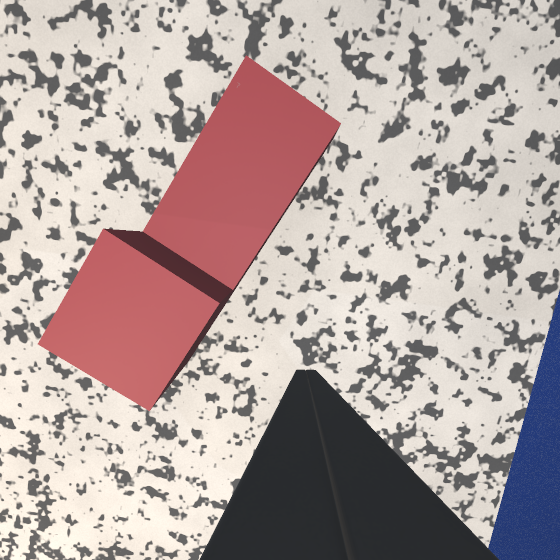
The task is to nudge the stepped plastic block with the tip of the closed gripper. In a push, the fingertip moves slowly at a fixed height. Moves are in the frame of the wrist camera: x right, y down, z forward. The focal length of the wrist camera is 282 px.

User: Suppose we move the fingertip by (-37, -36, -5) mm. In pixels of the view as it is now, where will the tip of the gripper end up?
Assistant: (211, 286)

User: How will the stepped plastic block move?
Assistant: It slides along with almost no turn.
